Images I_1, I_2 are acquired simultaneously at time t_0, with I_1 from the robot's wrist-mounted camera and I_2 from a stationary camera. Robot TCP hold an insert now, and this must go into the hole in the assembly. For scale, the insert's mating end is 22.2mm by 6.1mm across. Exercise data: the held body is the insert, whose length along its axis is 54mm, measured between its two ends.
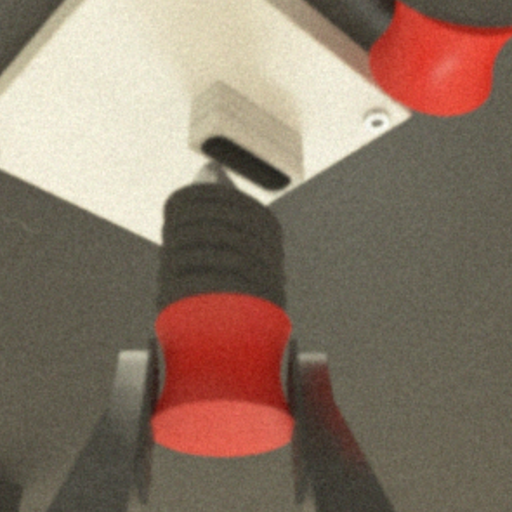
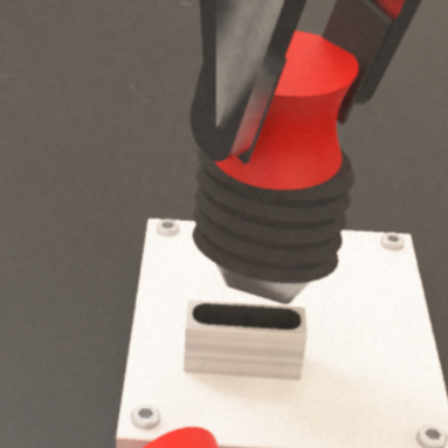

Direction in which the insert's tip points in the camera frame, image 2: [-0.02, 0.75, 0.66]
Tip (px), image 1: (224, 184)
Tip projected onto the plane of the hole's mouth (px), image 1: (225, 169)
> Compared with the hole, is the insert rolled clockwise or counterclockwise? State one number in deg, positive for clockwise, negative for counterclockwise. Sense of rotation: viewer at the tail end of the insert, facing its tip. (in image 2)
20
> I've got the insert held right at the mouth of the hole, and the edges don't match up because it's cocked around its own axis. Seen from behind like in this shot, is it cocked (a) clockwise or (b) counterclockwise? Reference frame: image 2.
a
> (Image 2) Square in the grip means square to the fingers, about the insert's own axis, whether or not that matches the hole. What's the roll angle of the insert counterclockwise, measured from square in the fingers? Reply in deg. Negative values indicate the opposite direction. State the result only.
29
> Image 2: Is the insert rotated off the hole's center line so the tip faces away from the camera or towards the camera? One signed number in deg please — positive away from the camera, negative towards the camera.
3
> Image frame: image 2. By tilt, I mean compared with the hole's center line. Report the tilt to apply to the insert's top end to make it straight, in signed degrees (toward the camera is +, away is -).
-3°
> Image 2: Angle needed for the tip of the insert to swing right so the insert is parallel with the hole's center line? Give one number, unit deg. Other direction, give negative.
1
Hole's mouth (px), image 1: (247, 165)
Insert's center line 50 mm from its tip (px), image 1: (222, 407)
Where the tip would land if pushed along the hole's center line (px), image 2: (257, 304)
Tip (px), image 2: (258, 290)
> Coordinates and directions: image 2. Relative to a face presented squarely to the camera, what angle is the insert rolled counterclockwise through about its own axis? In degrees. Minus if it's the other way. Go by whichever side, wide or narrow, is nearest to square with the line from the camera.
-15
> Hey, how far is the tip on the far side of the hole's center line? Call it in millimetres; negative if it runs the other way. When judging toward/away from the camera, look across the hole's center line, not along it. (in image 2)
4.6
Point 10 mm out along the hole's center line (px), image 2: (250, 279)
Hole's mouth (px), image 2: (246, 316)
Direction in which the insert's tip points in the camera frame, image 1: [0.00, -0.80, 0.60]
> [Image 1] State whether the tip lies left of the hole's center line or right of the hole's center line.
Left
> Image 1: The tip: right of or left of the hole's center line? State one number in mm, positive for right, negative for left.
-4.7
